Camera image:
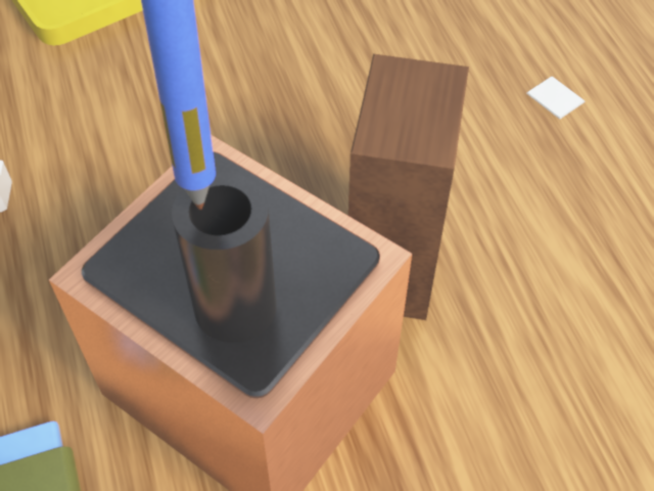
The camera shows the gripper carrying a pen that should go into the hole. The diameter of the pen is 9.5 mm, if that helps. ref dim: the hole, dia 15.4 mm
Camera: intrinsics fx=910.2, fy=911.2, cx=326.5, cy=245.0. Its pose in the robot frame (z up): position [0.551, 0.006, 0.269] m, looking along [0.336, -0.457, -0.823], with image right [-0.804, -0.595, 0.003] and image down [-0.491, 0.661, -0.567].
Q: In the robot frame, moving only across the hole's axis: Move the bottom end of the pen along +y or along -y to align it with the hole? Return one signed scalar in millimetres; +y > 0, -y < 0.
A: -3.1

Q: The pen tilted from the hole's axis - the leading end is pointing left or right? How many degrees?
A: Left, 1°

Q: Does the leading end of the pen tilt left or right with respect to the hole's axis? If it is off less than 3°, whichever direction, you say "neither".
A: neither

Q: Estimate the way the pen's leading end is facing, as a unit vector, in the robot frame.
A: [0.01, 0.01, -1.00]

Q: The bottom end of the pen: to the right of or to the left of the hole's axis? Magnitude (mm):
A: Left, 4.7 mm

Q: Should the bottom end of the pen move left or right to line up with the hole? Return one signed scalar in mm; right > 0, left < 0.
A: 4.7

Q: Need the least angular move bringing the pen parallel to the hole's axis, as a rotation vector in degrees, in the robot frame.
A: [-1, 1, 0]

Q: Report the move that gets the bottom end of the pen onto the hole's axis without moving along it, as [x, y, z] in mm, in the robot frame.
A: [-3.5, -3.1, 0.0]
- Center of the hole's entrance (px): (220, 210)
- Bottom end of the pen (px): (200, 207)
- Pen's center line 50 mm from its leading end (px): (175, 54)
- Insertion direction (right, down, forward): [0.00, 0.57, 0.82]
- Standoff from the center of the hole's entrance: 1.4 mm
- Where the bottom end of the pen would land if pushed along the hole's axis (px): (200, 211)
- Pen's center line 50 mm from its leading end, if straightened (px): (171, 55)
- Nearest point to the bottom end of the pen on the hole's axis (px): (219, 206)
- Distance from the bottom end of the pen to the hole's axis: 4.7 mm
